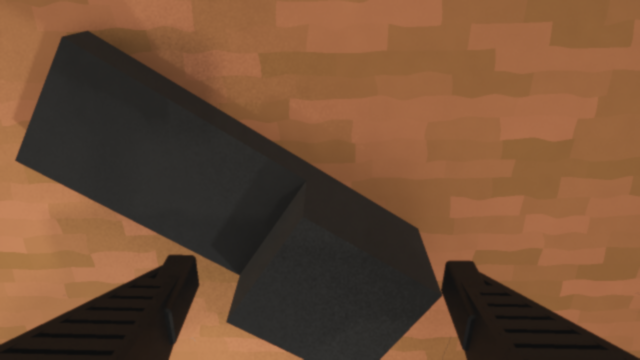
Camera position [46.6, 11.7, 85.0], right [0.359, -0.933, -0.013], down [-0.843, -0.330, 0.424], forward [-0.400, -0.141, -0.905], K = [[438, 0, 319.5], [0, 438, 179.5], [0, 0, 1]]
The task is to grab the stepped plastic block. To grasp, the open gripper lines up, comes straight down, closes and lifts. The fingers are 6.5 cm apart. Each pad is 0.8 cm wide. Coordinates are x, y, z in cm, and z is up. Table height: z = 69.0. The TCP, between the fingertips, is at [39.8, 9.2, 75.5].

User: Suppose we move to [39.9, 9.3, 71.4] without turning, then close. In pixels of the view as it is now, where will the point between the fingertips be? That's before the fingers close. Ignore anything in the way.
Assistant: [319, 199]

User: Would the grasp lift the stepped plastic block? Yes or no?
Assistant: No
